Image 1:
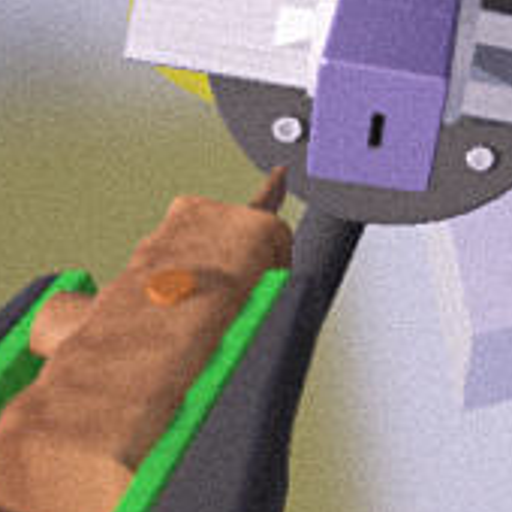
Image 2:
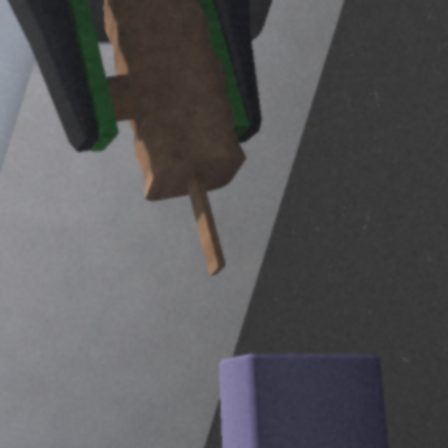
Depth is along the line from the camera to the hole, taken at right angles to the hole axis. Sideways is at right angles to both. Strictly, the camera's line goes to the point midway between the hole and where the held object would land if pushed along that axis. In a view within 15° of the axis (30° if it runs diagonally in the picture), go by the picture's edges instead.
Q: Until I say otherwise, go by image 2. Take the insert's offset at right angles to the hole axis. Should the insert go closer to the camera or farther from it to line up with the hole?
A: Farther
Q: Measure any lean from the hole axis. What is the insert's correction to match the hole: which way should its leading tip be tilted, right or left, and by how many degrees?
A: Left, 12 degrees
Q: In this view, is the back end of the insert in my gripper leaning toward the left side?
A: Yes
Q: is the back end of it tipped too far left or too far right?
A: left
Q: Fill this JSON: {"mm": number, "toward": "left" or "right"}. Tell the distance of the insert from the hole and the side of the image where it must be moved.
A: {"mm": 8, "toward": "right"}
